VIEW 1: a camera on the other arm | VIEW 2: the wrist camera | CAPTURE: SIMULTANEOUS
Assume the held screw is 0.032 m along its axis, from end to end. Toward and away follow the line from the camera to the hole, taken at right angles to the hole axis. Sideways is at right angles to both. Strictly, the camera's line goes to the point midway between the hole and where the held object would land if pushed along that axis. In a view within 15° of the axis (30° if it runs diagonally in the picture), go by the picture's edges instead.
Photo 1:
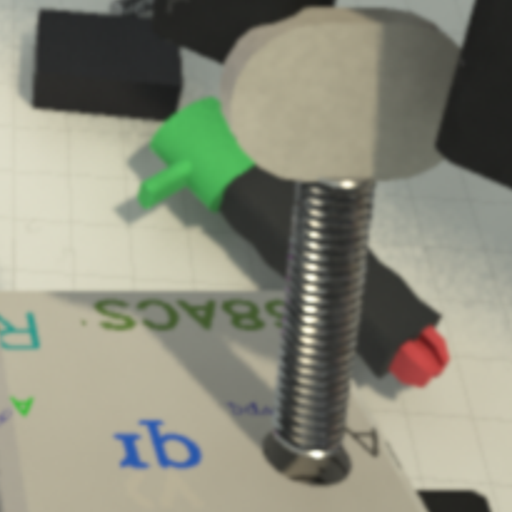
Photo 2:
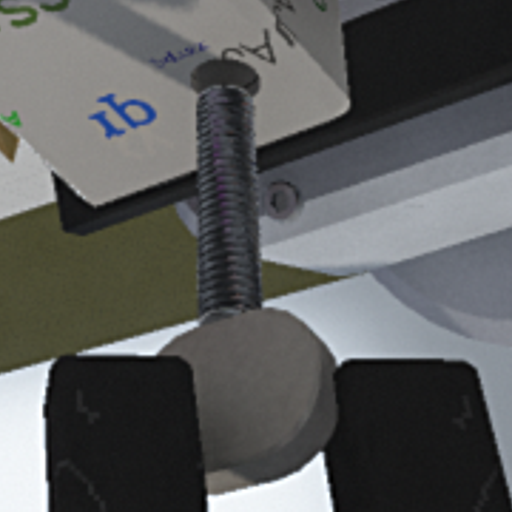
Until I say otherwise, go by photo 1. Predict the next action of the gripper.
It's lined up and straight, so guide it straight in.
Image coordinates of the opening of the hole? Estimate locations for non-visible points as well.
(306, 455)
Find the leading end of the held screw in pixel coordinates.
(306, 434)
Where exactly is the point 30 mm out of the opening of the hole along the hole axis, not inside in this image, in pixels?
(349, 68)
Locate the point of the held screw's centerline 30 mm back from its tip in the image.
(351, 43)
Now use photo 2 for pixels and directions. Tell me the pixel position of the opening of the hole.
(225, 81)
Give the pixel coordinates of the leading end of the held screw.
(225, 102)
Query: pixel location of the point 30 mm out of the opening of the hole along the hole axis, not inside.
(232, 418)
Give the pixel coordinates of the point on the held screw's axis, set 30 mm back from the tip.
(233, 449)
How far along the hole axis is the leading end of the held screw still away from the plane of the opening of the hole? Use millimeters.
1.9 mm
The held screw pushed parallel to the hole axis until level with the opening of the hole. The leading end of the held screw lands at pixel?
(224, 84)
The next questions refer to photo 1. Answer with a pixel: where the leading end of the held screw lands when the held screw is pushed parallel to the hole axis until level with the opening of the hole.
(304, 457)
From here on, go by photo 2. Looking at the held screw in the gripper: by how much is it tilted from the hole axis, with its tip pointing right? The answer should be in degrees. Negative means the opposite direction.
0
